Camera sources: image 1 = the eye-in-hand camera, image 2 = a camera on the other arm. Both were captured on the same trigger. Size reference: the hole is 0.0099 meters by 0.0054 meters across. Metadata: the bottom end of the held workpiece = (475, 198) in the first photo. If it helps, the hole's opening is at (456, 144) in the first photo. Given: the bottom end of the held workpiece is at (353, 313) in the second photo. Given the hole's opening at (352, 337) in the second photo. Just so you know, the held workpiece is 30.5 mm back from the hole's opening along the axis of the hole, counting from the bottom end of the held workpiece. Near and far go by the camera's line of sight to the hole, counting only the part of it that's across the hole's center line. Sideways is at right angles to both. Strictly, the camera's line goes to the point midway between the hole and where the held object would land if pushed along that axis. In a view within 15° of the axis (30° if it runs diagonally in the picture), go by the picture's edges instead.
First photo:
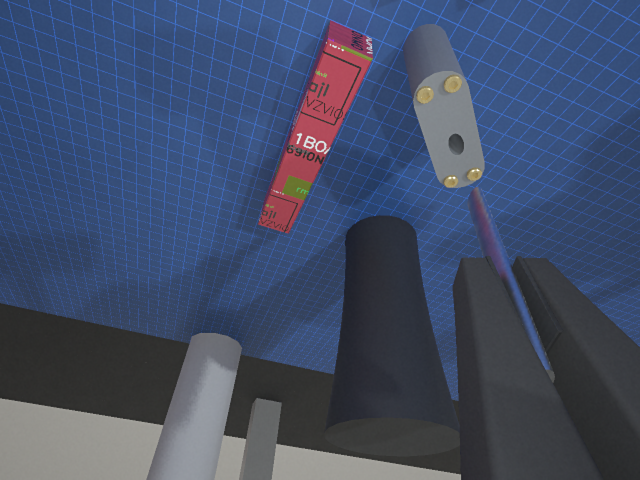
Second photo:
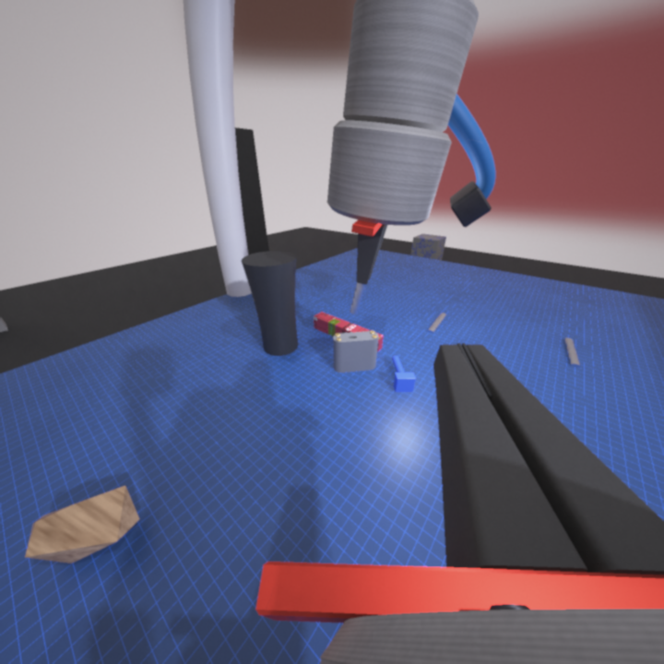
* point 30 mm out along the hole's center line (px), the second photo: (353, 313)
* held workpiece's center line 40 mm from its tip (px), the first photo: (505, 285)
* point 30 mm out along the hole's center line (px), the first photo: (472, 198)
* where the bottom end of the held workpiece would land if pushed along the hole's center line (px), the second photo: (352, 337)
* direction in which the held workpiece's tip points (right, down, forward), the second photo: [-0.20, 0.85, 0.49]
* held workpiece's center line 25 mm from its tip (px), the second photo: (359, 290)
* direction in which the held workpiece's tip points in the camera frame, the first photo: [0.15, -0.60, 0.79]
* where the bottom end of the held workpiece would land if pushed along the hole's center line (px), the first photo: (457, 144)
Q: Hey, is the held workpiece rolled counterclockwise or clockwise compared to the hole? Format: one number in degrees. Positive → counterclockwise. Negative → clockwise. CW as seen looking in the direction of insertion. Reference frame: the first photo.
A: -25
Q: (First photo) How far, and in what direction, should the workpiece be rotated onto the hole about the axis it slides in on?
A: 25 degrees counterclockwise
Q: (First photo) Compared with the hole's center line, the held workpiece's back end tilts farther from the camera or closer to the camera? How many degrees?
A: closer, 12°
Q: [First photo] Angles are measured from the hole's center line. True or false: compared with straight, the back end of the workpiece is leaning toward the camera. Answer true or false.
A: true
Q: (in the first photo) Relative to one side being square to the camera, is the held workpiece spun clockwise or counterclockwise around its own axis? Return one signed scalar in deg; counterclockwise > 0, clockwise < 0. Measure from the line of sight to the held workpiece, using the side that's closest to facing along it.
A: -29
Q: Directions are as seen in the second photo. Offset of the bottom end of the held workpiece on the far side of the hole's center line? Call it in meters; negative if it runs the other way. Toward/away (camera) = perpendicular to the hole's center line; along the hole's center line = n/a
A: -0.0005
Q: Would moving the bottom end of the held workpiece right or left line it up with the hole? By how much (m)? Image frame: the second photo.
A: left, 0.0002 m
